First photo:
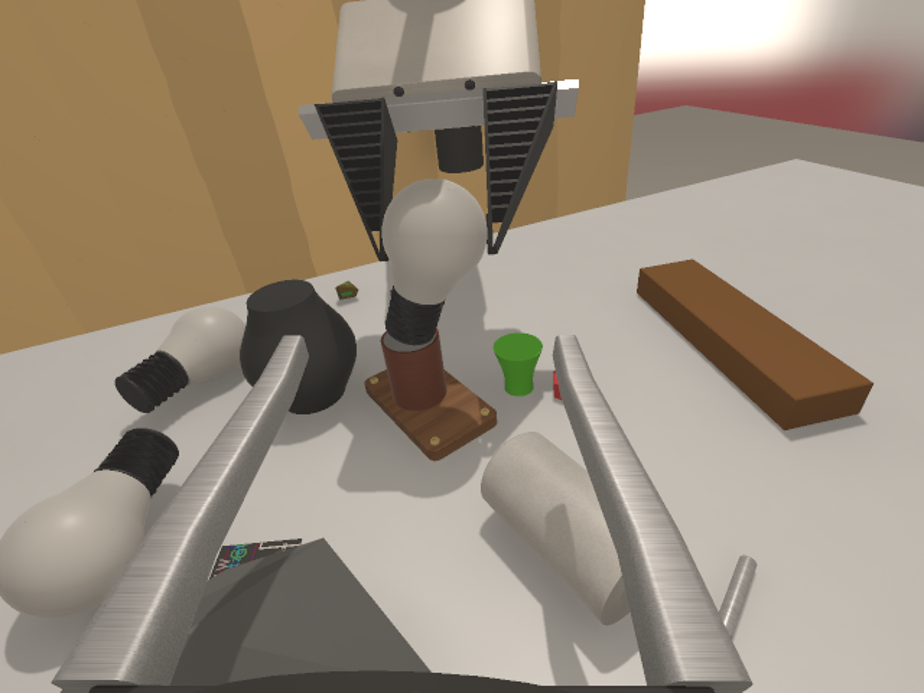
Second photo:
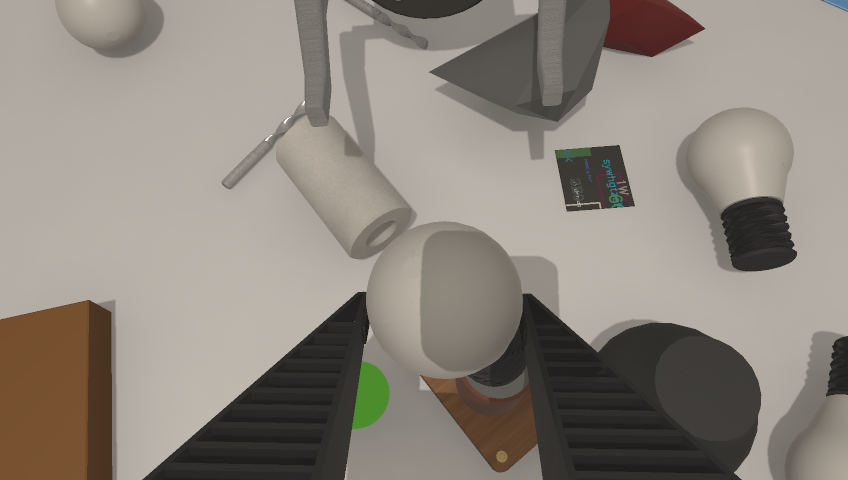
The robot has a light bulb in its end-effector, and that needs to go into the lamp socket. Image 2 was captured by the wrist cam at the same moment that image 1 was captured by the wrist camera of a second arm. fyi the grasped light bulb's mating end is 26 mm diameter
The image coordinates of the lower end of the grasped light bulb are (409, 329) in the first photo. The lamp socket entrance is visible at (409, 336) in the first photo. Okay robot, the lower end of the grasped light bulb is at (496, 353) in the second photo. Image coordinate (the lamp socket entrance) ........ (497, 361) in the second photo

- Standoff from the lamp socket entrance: 5.3 mm
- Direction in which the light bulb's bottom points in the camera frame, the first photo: [-0.27, 0.74, 0.62]
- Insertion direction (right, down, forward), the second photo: [0.03, 0.41, 0.91]
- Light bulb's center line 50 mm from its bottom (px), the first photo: (432, 243)
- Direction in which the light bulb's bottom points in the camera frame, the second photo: [0.38, 0.45, 0.81]
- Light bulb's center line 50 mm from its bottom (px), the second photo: (449, 304)
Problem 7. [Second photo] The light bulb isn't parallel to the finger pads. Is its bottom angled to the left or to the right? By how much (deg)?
Right, 21 deg
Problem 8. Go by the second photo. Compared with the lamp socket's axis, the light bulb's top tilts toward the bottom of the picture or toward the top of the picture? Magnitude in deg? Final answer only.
Up, 5 deg
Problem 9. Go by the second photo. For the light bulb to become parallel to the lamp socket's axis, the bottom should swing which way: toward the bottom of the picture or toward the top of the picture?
Up
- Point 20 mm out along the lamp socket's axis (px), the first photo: (403, 302)
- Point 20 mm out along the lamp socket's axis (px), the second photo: (502, 349)
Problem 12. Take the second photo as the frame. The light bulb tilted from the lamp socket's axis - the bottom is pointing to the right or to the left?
Right
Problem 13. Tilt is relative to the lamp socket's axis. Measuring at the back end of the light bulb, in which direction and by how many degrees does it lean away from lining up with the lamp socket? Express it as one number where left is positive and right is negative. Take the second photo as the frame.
+21°
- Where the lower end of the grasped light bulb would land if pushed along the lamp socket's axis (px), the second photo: (494, 356)
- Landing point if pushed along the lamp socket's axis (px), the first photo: (411, 338)
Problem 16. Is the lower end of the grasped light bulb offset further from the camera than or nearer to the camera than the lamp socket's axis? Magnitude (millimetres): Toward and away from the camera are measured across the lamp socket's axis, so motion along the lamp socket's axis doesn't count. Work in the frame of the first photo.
Nearer, 2.1 mm
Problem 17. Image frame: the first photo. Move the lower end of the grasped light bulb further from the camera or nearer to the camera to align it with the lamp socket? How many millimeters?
Further, 2.1 mm
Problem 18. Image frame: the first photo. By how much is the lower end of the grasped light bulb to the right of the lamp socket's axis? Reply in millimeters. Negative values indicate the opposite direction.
0.5
